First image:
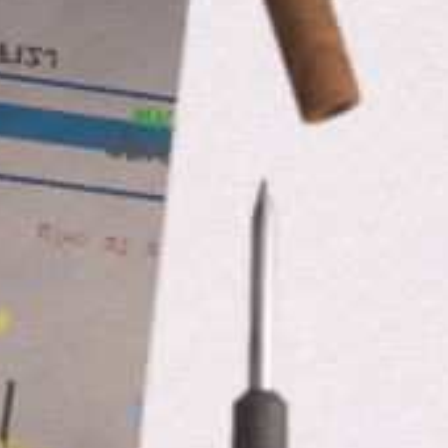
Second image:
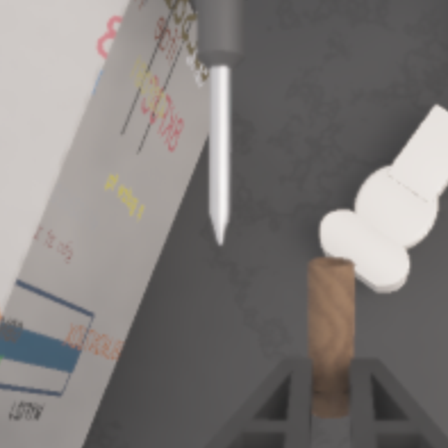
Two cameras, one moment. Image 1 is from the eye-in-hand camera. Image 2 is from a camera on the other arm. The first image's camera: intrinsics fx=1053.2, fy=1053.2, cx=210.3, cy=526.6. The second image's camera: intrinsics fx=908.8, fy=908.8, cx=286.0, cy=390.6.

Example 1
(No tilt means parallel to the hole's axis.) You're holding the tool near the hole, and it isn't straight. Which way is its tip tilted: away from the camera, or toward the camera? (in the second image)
toward
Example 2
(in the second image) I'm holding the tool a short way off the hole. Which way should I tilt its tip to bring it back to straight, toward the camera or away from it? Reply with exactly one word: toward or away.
away
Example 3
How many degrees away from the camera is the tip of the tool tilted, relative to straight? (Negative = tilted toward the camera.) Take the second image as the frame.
-19°
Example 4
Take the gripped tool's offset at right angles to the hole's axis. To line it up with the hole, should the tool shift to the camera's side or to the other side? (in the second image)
the camera's side
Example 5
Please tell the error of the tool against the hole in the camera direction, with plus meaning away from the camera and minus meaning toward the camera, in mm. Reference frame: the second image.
+8.8 mm
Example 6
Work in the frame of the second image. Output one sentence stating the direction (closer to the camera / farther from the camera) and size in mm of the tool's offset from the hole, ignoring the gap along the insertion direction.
The tool is 8.8 mm farther from the camera.
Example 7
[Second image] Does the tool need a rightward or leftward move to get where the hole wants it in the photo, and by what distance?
Rightward, 18.7 mm
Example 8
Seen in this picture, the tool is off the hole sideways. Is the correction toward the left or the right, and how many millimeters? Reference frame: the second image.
Toward the right, 18.7 mm
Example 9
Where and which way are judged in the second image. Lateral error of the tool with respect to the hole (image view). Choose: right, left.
Left
